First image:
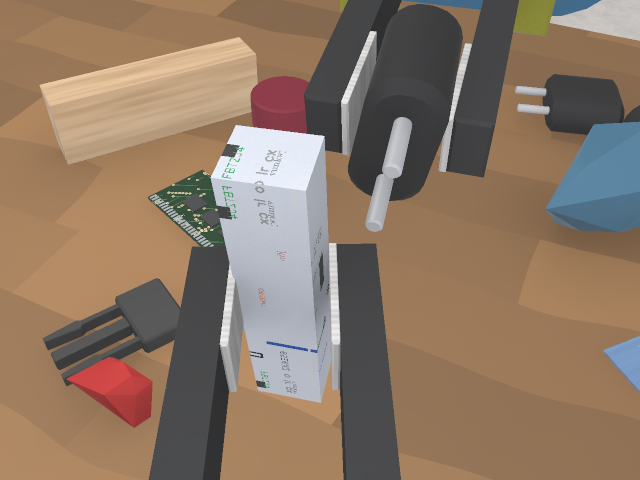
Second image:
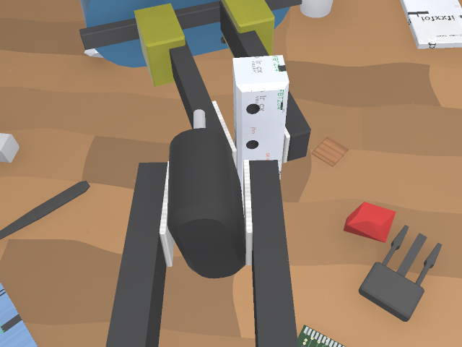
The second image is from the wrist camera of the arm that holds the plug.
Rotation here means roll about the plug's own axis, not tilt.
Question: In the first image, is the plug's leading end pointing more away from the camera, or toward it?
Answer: toward
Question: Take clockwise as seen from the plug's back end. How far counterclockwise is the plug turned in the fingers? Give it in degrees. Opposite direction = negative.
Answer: 11
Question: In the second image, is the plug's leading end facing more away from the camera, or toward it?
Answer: away
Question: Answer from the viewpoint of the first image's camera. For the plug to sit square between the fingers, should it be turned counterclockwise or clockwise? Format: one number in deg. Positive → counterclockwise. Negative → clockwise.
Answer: 11
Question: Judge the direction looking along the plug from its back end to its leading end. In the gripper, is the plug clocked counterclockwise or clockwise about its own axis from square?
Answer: counterclockwise
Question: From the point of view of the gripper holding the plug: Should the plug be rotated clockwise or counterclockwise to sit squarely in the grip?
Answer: clockwise
